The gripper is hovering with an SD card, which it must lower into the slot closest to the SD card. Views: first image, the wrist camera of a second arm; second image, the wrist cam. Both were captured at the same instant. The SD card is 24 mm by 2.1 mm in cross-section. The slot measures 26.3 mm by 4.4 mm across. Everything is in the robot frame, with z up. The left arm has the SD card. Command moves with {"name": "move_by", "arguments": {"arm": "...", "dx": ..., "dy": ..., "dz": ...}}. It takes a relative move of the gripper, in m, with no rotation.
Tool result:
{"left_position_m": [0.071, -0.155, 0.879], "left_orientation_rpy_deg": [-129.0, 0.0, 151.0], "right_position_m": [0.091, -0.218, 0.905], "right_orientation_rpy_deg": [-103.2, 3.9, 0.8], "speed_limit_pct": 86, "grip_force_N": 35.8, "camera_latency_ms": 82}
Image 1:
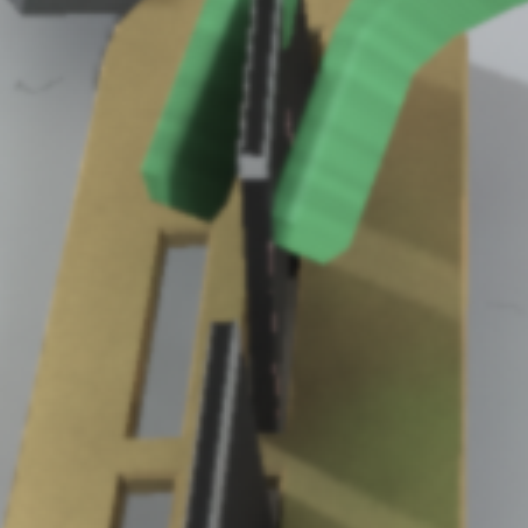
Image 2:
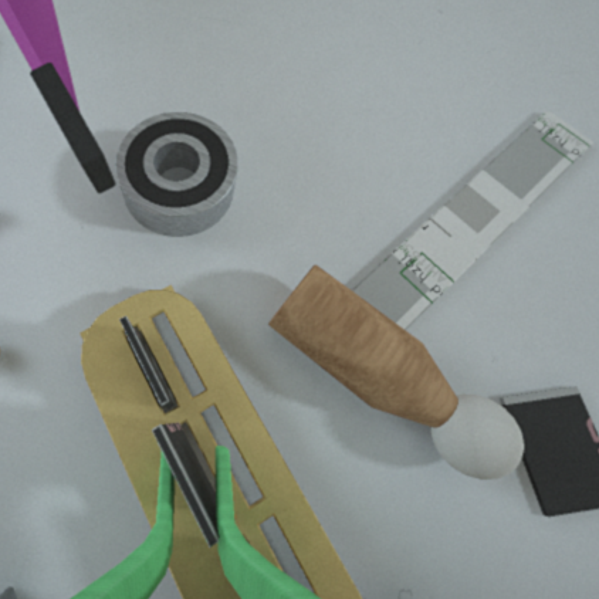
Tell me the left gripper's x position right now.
0.071

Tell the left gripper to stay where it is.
{"name": "move_by", "arguments": {"arm": "left", "dx": 0.000, "dy": 0.000, "dz": 0.000}}
